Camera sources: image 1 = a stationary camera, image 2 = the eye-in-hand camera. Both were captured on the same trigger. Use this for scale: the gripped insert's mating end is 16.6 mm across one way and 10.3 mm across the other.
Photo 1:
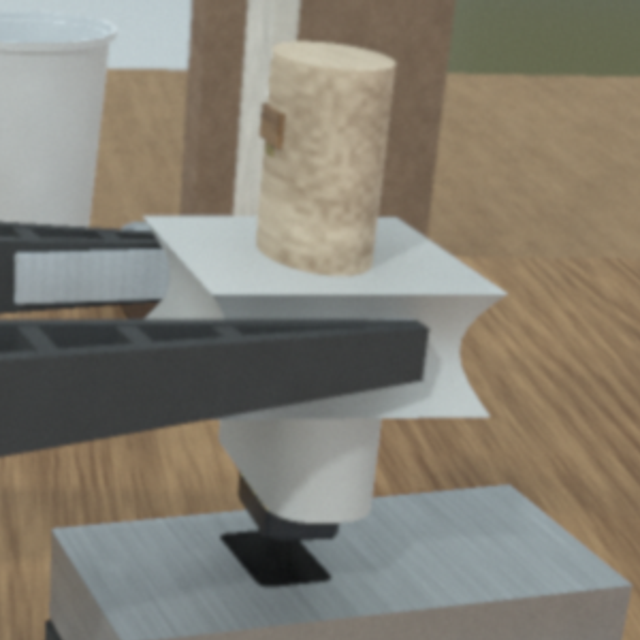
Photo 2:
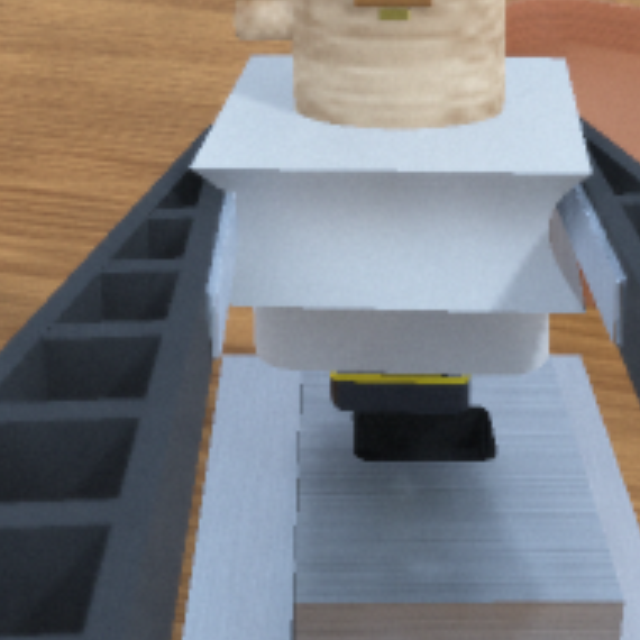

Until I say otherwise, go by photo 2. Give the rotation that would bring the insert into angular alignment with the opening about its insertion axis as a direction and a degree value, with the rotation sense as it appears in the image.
anticlockwise 6 deg
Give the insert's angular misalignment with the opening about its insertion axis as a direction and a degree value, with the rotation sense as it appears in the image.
clockwise 6 deg
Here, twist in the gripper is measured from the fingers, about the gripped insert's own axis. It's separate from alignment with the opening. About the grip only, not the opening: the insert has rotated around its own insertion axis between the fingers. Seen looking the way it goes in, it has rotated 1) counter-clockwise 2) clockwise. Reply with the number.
2
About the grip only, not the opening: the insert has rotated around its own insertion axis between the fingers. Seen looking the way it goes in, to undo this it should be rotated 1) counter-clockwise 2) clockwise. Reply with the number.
1
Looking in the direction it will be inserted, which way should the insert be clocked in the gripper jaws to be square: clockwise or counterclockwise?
Counterclockwise
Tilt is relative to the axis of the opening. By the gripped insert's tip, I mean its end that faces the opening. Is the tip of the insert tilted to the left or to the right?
The tip is tilted to the right.
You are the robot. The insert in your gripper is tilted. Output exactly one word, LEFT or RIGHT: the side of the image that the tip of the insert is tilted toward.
RIGHT
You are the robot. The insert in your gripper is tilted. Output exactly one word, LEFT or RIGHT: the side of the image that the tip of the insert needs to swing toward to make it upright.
LEFT
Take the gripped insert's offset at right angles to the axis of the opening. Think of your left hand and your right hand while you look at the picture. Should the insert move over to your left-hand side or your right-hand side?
It should move over to the right-hand side.
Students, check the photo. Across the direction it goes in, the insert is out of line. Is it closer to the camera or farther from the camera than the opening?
Farther
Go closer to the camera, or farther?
Closer.
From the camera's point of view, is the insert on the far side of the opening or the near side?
The far side
